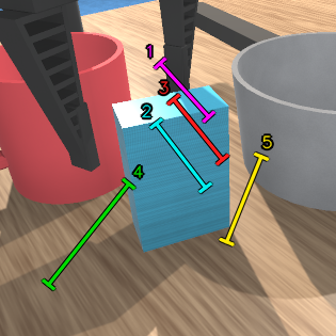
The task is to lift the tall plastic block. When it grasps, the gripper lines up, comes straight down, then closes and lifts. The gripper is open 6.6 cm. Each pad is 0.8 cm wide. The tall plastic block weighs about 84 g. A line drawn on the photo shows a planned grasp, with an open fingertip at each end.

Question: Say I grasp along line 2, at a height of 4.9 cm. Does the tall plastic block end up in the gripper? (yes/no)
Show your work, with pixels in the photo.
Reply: Open fingertips: [156, 123] and [205, 187]
Way in: clear.
The fingers overlap it by 2.6 cm from their tips.
Width at the pads: 2.5 cm
Once gripped, the pads press on it head-on.
Weight: about 84 g
Center of mass: [175, 170], 0.2 cm horizontally from the middle of where it's gripped
The pads can hold that.
Answer: yes
